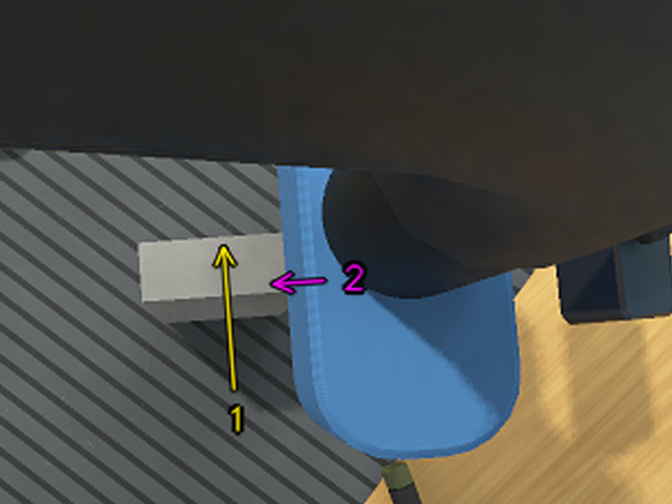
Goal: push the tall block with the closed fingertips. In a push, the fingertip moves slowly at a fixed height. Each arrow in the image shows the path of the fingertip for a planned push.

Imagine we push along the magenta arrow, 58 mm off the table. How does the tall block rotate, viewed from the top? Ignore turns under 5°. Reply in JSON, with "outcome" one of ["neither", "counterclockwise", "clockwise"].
{"outcome": "neither"}
